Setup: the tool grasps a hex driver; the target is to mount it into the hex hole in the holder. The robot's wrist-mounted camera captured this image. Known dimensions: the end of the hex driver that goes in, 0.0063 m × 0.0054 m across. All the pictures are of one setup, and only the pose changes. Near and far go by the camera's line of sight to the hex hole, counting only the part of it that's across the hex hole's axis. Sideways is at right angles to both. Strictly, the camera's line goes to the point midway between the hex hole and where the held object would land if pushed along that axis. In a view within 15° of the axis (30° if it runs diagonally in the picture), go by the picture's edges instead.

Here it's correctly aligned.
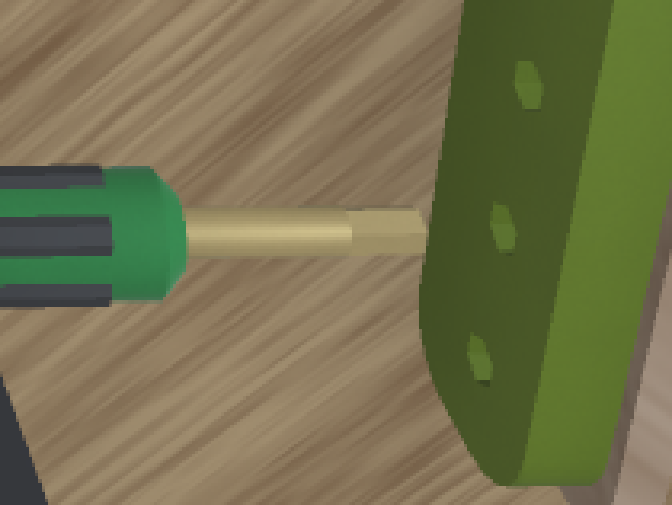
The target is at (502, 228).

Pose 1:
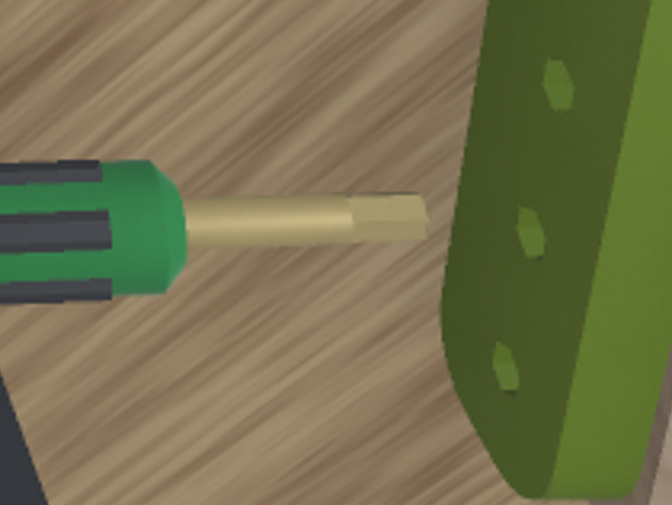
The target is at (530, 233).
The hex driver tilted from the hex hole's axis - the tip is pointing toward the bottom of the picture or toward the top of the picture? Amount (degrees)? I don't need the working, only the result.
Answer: up, 1.5°
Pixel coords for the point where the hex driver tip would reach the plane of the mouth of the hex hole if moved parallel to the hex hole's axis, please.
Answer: (513, 213)

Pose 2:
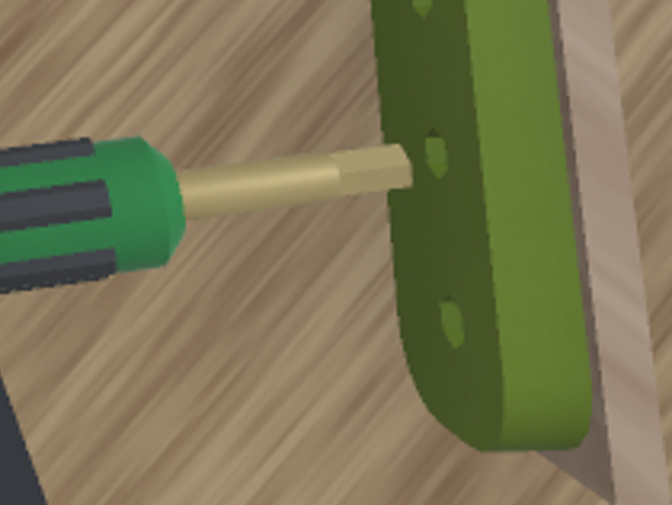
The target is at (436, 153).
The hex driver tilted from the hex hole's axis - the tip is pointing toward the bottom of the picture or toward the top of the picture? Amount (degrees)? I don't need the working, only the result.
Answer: up, 6.6°
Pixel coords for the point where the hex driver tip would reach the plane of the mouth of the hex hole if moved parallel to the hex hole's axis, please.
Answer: (448, 164)

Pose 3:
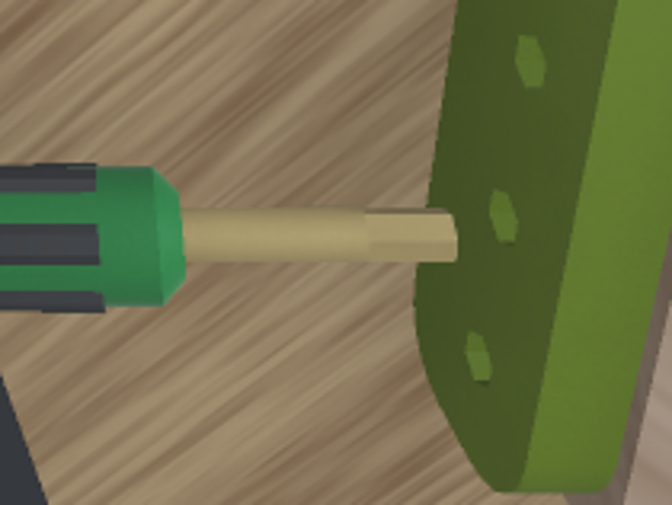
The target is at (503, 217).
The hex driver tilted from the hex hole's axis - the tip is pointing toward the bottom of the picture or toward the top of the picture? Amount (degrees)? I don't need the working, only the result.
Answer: down, 0.4°
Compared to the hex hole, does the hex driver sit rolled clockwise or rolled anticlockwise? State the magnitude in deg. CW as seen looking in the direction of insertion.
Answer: clockwise, 5.2°
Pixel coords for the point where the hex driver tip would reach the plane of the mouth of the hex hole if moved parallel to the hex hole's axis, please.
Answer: (511, 233)

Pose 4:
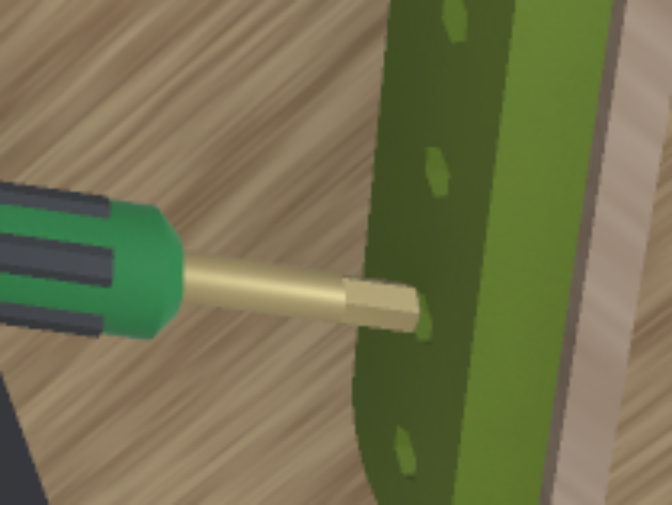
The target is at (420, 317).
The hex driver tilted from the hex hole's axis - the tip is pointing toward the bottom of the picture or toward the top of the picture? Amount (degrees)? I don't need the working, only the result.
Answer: down, 7.8°
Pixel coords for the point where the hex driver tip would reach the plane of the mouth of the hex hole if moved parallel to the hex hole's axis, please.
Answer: (422, 307)

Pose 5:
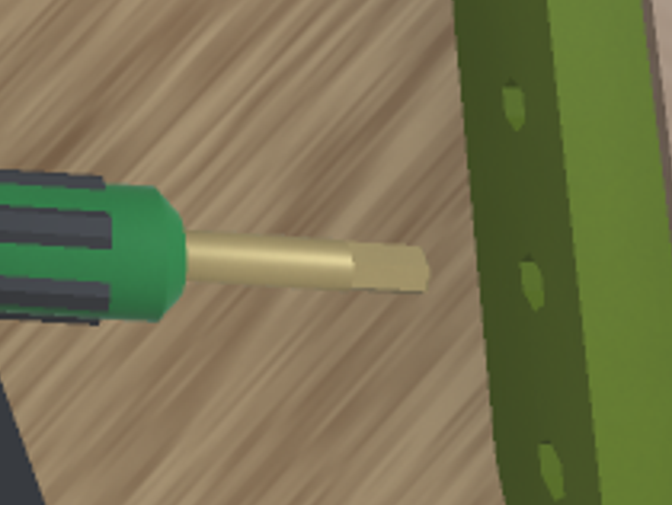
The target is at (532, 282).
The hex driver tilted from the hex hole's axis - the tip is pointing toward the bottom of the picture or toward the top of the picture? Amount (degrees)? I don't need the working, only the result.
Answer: down, 3.0°
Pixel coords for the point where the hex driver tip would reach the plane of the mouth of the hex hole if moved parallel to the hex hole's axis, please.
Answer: (518, 271)

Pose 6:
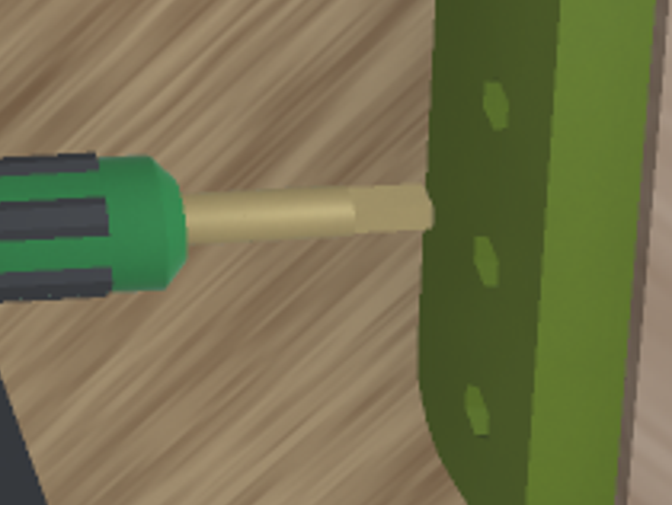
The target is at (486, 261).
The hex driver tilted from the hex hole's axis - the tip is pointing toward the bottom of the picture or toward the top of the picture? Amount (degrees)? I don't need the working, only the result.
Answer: up, 2.2°
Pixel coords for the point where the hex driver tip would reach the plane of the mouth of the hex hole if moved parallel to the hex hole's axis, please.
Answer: (488, 205)

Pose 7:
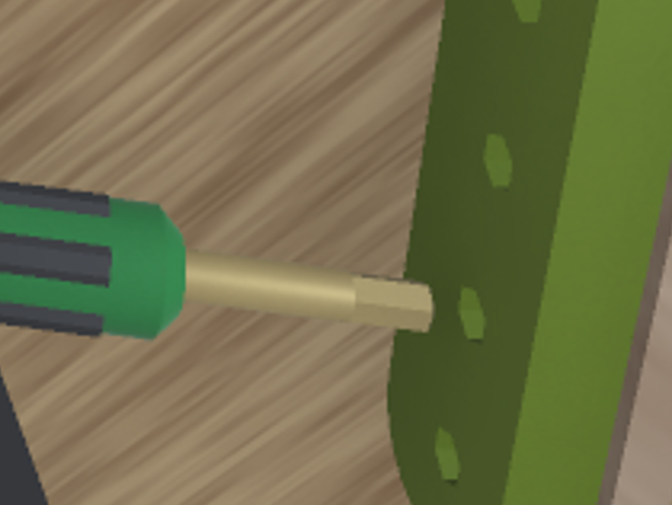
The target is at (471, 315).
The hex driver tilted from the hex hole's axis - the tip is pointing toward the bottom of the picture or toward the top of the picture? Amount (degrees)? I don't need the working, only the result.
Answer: down, 5.9°
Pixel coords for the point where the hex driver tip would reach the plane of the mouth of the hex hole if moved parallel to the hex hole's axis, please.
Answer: (448, 307)
